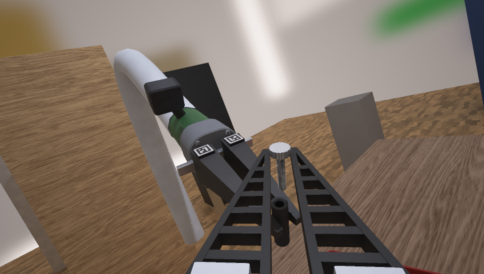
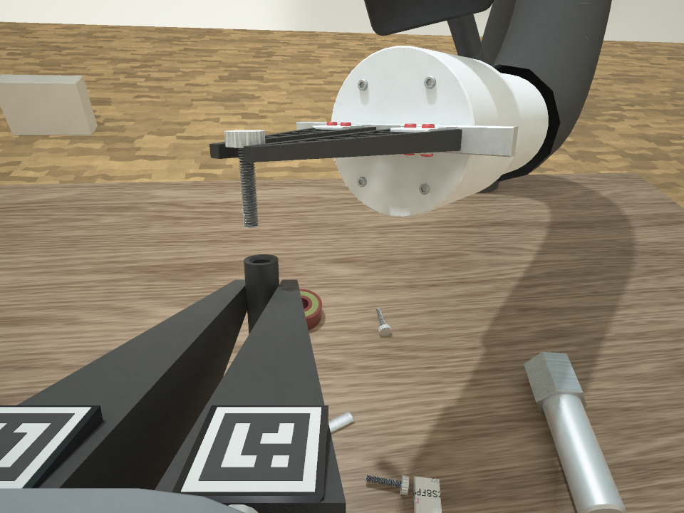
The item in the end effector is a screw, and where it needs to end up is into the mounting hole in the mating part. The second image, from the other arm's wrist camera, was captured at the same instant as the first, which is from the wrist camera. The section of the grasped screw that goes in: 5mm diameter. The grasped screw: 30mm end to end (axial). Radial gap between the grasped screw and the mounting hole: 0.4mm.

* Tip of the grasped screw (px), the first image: (282, 188)
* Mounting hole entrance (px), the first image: (279, 202)
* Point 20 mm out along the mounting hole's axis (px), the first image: (277, 178)
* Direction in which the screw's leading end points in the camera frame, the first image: [0.13, 0.89, 0.43]
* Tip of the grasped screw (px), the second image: (251, 226)
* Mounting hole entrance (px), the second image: (260, 259)
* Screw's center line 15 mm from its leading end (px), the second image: (248, 179)
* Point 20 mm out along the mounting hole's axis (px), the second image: (257, 199)
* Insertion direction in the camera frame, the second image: [0.00, 0.95, 0.30]
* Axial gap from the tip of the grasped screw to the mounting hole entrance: 11.1 mm
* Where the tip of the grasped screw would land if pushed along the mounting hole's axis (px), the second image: (253, 258)
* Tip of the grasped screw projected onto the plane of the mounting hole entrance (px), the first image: (283, 201)
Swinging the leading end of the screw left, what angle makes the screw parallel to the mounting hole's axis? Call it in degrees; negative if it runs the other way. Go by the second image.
+0.3
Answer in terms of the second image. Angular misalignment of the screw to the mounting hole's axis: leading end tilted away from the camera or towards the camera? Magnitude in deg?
0.3° away
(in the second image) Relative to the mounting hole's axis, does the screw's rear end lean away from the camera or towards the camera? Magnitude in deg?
0.3° towards
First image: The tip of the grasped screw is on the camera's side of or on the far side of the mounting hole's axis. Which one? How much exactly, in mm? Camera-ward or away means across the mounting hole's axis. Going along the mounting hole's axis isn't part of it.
1.1 mm to the far side
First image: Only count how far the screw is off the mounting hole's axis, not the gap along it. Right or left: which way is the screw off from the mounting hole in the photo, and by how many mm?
Right, 2.4 mm
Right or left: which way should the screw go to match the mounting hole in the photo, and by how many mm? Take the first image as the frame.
Left, 2.4 mm
